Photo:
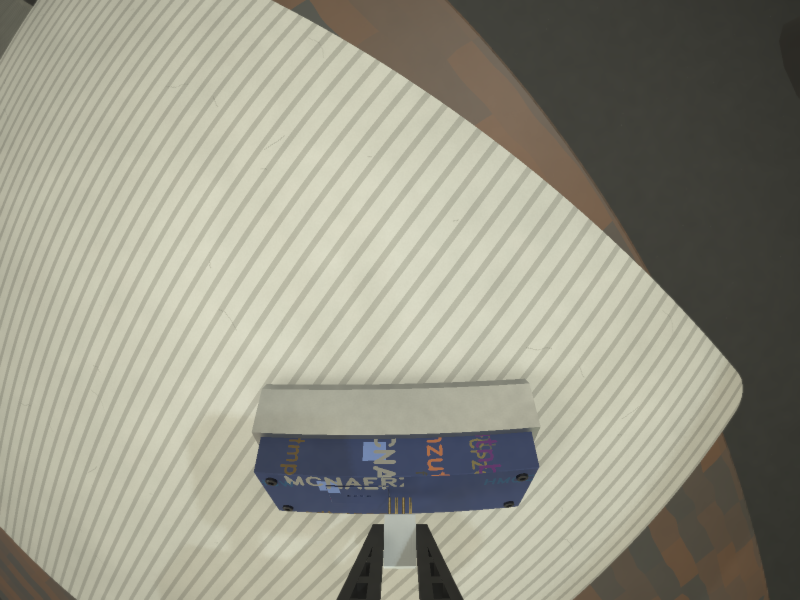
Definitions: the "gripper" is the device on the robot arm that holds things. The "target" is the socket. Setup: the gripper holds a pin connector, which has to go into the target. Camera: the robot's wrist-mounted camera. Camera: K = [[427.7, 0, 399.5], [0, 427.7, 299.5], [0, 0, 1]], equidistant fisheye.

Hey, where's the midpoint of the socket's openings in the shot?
(358, 496)

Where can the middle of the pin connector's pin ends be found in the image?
(400, 497)

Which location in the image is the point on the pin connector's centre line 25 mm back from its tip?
(400, 561)

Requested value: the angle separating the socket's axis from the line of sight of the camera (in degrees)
67°

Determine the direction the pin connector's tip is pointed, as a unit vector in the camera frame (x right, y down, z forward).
[0.00, -0.67, 0.74]

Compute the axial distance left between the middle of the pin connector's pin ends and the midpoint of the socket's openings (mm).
1 mm

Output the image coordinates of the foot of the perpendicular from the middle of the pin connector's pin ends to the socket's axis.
(358, 499)

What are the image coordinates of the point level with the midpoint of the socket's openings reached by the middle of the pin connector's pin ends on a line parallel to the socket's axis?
(399, 494)

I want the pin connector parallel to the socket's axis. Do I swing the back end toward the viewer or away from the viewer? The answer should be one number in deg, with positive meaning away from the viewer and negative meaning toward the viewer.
-2

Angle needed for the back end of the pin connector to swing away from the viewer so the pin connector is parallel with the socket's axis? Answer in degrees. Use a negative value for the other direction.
-2
